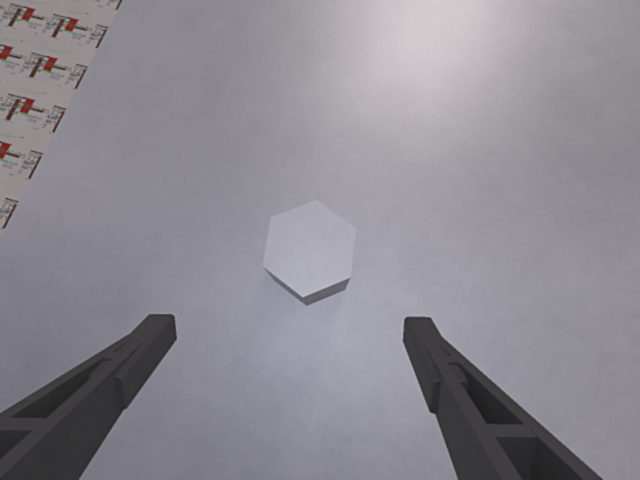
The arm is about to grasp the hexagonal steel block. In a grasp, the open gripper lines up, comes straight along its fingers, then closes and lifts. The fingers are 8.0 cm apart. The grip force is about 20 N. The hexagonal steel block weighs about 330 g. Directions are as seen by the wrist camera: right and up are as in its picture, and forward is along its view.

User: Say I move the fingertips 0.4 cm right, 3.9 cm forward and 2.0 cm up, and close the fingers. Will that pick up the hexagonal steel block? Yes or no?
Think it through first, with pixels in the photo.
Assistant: Open fingertips: (216, 264) and (393, 266)
Their height above the table: 1.9 cm
Way in: clear.
The fingers overlap it by 2.4 cm from their tips.
Width at the pads: 3.6 cm
Once gripped, the pads press on it head-on.
Weight: about 330 g
Center of mass: (311, 256)
The pads can hold that.
Answer: Yes
